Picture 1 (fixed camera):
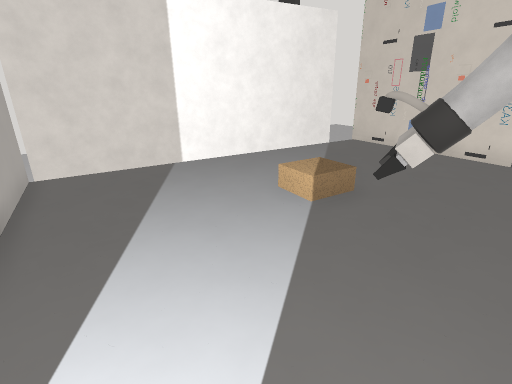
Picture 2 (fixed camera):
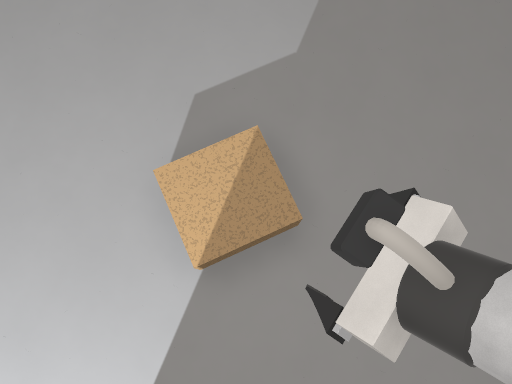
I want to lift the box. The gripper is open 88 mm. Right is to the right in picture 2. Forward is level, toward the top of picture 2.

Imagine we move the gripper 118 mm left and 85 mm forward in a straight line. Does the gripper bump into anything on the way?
Yes
